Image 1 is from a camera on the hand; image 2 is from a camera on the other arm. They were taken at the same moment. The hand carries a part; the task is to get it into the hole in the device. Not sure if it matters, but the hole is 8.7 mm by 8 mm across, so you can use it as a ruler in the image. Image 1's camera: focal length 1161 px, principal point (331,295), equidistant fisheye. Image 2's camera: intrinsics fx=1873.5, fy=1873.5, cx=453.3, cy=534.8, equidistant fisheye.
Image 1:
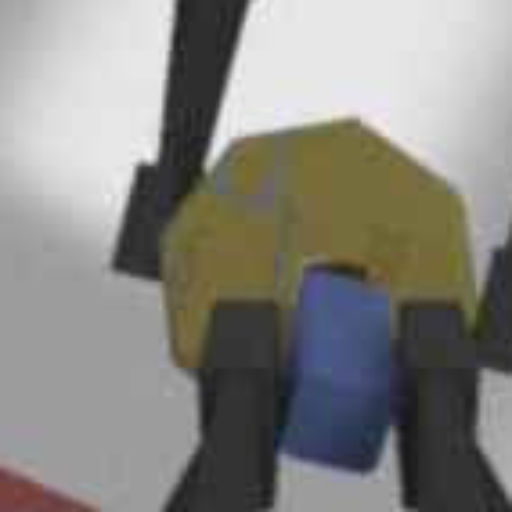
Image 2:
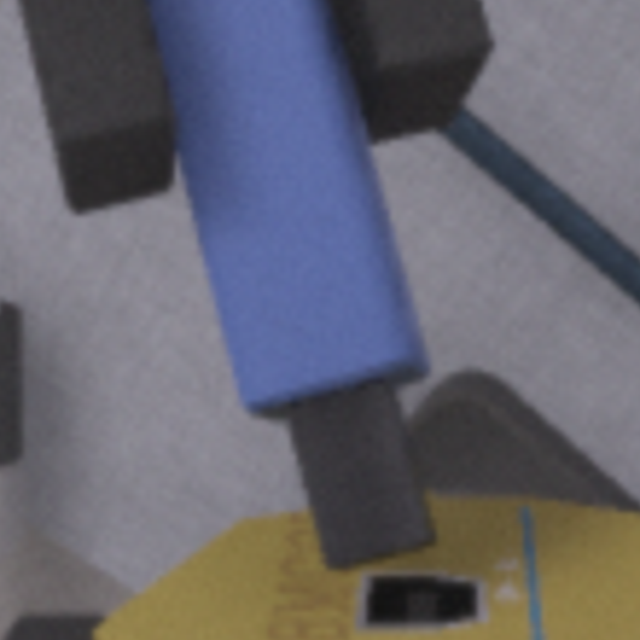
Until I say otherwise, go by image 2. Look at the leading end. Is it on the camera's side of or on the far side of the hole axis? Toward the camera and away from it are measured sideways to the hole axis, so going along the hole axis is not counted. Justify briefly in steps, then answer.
Leading end at (385,557), hole at (422,601)
Gap along the axis ≈ 3.9 mm
Pushed straight in, it lands at (386,607)
Its miss has a component of 6.0 px towards the camera
Scale that way ≈ 5.81 px/mm
Offset = 6.0 / 5.81 = 1.0 mm
So: camera's side
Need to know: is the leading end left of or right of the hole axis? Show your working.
Leading end at (385,557), hole at (422,601)
Gap along the axis ≈ 3.9 mm
Pushed straight in, it lands at (386,607)
Its miss has a component of 36.2 px left
Scale that way ≈ 13.9 px/mm
Offset = 36.2 / 13.9 = 2.6 mm
So: left
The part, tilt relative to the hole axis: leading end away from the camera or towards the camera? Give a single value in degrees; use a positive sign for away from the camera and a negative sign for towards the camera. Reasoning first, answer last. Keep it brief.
If it were straight, the part would be seen about 67° from end-on
It's seen about 92° from end-on
Its back end leans 92 - 67 = 25° away from the camera, so its leading end points towards the camera
So: -25
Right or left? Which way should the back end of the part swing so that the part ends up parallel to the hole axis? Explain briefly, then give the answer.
Leading end at (385,557)
30 mm back along its center line: (277,158)
If it were straight, that would be at (380,138)
The difference has a component of 109.4 px left
At about 14.45 px/mm, that's 109.4 / 14.45 = 7.6 mm
Its back end leans asin(7.6 / 30) = 15° that way, so its leading end points right
So: right
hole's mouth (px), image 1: (323,290)
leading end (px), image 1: (337,284)
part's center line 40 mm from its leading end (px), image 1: (337,406)
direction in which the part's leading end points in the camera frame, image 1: [0.00, -0.37, 0.93]
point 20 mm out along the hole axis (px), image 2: (420,334)
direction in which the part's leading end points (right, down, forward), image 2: [0.26, 0.96, -0.03]
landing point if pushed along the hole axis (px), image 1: (341,287)
